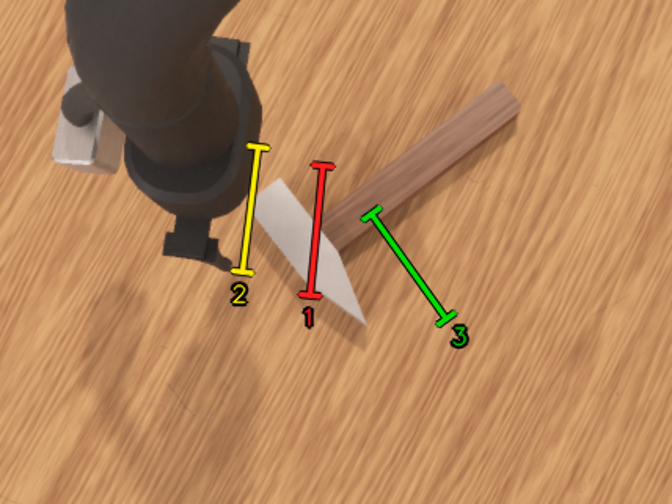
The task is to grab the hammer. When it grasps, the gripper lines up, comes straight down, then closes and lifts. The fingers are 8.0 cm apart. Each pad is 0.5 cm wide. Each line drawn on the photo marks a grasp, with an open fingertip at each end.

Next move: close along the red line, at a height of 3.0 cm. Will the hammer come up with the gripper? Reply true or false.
false
